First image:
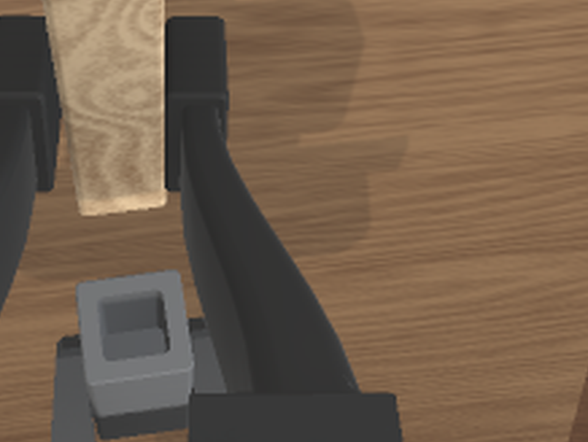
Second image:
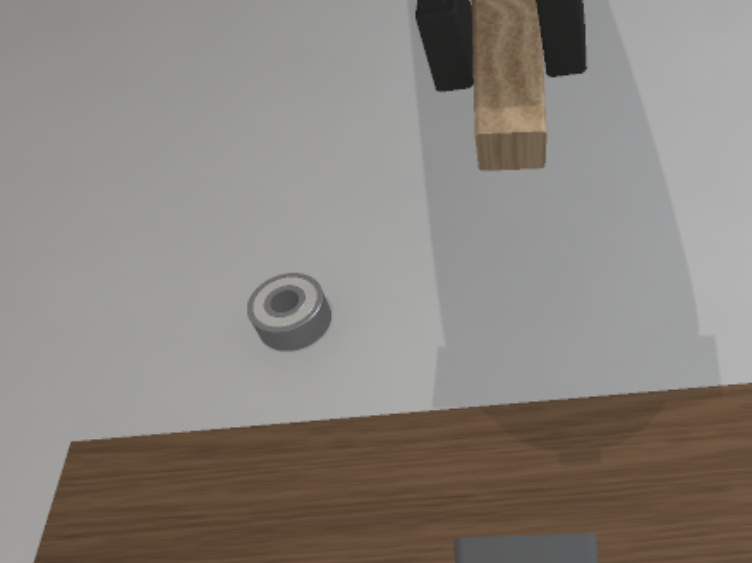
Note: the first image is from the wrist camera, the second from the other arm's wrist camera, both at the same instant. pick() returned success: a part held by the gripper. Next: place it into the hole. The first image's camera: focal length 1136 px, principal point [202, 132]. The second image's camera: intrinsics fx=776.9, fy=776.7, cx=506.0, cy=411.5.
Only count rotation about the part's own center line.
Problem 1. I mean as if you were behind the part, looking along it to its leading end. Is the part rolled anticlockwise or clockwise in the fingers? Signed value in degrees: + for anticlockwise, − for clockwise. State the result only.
8
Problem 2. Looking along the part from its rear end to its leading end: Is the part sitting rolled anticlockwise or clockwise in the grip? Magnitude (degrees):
anticlockwise, 8 deg
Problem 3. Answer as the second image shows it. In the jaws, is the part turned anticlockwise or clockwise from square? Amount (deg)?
clockwise, 8 deg
